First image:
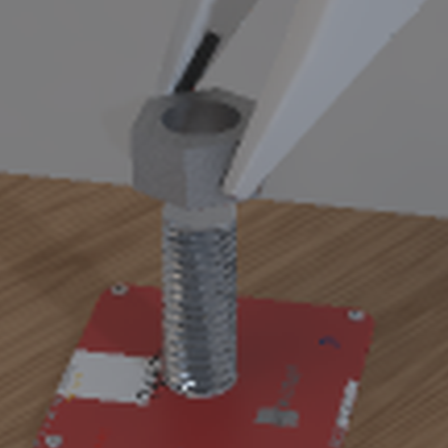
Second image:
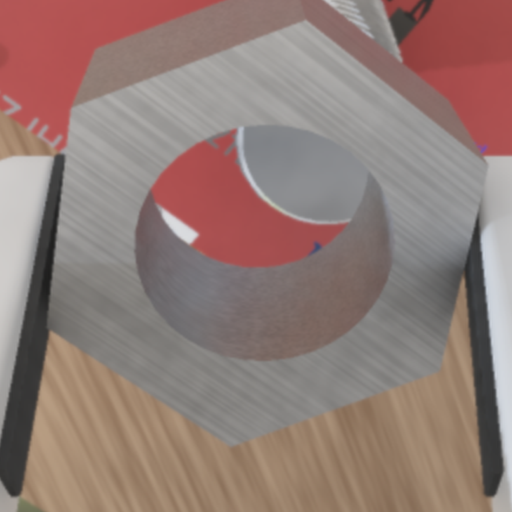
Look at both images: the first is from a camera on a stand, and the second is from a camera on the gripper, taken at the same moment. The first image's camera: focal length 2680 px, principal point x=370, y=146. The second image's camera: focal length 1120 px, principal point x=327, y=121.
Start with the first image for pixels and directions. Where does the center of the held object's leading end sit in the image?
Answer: x=203, y=178
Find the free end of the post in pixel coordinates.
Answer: x=199, y=209
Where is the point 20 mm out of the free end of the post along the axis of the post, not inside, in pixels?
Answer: x=199, y=142
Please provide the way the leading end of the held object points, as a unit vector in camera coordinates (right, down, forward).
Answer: [0.00, 0.90, 0.44]
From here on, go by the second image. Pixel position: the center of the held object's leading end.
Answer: x=259, y=168
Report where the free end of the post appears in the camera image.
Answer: x=329, y=142
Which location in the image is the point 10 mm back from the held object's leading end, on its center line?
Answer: x=263, y=211
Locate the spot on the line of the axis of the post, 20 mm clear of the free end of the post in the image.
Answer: x=335, y=220
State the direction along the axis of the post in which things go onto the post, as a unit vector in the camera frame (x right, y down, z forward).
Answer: [-0.02, -0.33, 0.95]
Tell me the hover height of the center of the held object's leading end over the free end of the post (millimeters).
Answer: 13.5 mm
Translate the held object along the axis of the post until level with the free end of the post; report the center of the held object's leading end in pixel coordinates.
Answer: x=263, y=121
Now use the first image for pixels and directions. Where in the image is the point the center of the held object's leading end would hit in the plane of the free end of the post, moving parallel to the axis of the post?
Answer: x=203, y=223
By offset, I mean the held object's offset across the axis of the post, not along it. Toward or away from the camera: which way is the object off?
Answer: Toward the camera
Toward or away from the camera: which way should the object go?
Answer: Away from the camera
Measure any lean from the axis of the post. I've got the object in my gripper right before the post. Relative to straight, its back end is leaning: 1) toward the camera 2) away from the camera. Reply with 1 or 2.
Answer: 2
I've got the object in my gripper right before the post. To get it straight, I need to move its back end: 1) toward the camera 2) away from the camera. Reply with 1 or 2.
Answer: 1
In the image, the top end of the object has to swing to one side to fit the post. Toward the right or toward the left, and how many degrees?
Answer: Toward the right, 2°
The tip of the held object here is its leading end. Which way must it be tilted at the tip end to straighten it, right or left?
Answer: left
